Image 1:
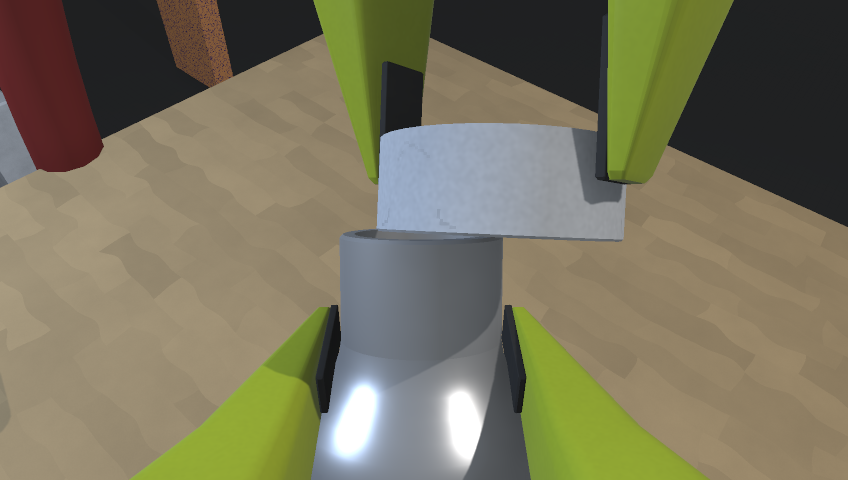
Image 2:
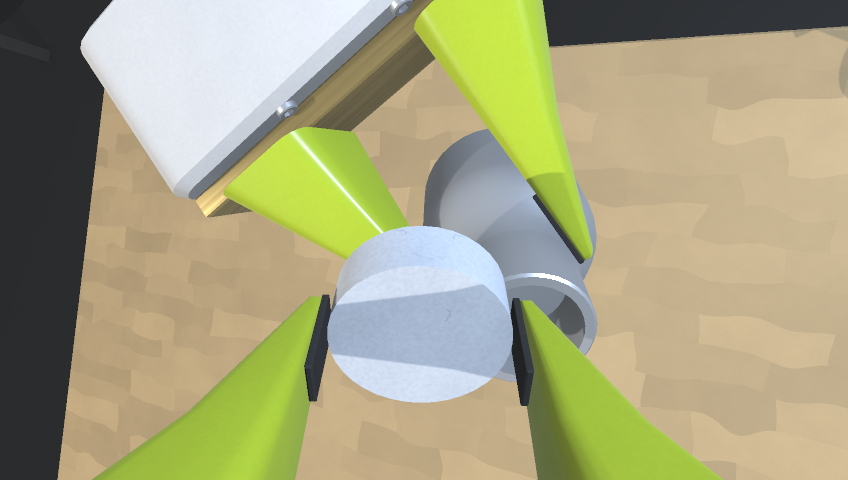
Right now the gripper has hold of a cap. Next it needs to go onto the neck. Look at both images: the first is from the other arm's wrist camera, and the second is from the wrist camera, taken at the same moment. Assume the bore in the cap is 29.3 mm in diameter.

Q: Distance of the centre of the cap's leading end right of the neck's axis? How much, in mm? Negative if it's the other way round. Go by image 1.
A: +11.4

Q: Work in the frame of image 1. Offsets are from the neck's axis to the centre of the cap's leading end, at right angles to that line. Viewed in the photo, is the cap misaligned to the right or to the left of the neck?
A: Right

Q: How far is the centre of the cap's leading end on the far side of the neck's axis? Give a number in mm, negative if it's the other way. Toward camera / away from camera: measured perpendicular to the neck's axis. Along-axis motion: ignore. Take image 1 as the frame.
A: -20.7

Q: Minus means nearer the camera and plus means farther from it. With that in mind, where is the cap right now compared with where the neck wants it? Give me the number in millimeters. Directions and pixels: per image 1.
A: -20.7 mm

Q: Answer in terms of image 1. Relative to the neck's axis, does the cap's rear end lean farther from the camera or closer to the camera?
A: Farther
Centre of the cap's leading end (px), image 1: (496, 235)
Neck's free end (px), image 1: (421, 233)
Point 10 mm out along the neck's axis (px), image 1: (421, 174)
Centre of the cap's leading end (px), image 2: (421, 296)
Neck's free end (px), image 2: (527, 332)
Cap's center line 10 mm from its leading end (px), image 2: (420, 331)
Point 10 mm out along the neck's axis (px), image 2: (535, 366)
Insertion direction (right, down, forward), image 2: [0.02, -0.49, 0.87]
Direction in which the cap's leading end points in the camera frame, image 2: [0.01, -0.56, 0.83]
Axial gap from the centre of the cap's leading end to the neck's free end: 1.5 mm
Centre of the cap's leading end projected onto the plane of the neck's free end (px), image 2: (421, 291)
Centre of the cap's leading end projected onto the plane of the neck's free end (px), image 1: (496, 246)

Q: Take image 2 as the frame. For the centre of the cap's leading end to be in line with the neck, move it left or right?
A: Right

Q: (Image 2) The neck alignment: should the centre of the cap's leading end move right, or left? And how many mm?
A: 20.3 mm right

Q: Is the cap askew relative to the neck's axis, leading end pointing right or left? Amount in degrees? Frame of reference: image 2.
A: 0°
